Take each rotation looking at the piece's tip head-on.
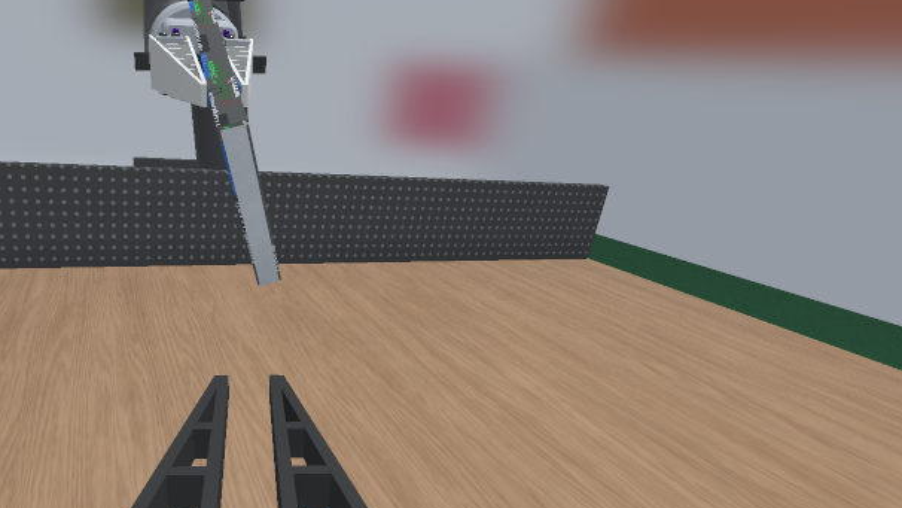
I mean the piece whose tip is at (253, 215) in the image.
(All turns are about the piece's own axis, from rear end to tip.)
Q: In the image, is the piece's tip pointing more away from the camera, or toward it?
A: Toward

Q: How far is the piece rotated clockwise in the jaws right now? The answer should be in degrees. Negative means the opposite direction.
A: -16
